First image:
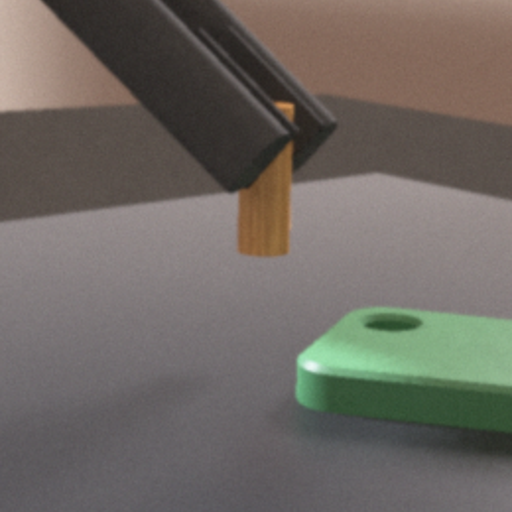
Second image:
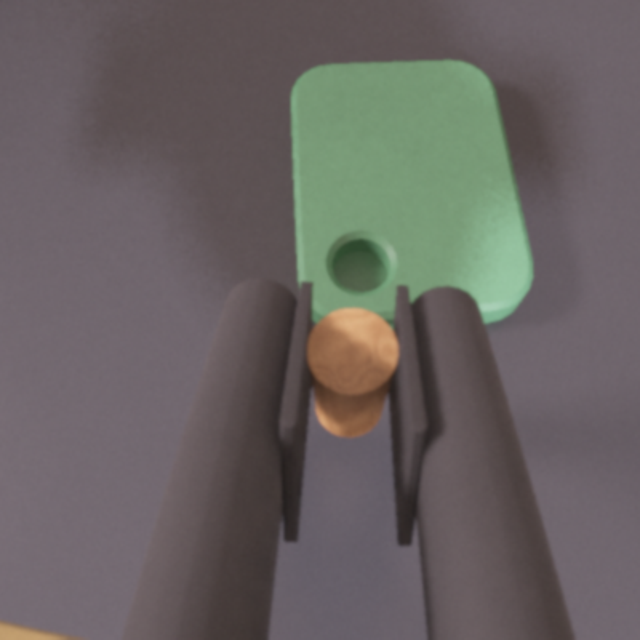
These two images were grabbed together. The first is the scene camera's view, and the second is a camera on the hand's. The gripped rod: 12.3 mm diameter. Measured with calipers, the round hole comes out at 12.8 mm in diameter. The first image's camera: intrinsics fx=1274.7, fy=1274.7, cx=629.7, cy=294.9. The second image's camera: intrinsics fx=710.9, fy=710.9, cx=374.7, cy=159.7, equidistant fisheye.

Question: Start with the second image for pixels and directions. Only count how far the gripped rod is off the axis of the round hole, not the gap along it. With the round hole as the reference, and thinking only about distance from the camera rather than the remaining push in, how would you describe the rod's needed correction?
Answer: Further from the camera
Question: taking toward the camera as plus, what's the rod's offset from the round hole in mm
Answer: +34.2 mm
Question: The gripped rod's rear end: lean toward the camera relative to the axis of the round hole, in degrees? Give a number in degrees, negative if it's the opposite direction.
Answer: 0
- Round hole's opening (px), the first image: [390, 322]
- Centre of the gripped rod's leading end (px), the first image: [263, 251]
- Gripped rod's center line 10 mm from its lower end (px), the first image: [264, 211]
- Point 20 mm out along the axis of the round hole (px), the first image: [393, 241]
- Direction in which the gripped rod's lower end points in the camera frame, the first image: [-0.09, 0.97, 0.24]
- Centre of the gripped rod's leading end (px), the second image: [349, 404]
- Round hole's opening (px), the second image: [361, 262]
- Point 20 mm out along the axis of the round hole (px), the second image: [365, 221]
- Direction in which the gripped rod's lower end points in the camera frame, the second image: [-0.05, 0.52, 0.85]
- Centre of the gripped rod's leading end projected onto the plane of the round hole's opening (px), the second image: [348, 417]
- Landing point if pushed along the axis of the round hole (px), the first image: [262, 302]
